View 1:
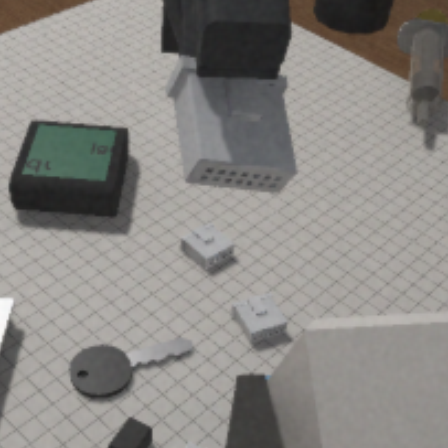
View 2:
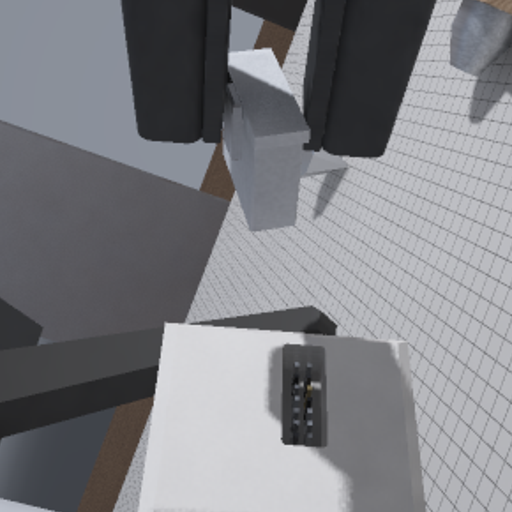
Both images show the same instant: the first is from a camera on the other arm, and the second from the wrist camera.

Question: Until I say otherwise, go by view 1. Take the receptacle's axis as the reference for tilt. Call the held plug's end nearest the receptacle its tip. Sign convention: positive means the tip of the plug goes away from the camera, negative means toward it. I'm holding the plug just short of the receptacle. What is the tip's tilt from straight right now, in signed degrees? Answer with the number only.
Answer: 2

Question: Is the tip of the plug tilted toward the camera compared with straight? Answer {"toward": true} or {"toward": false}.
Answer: {"toward": false}

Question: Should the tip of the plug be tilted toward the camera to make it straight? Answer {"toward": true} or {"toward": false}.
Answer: {"toward": true}

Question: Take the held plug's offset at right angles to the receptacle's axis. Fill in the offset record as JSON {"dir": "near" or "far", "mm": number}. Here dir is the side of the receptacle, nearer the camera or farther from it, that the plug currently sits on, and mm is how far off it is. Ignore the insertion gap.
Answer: {"dir": "near", "mm": 14}

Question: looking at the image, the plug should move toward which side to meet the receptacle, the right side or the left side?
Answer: the right side

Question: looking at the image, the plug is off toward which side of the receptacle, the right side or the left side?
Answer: the left side

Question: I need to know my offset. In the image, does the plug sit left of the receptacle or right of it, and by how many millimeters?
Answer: Left of it, 11 mm
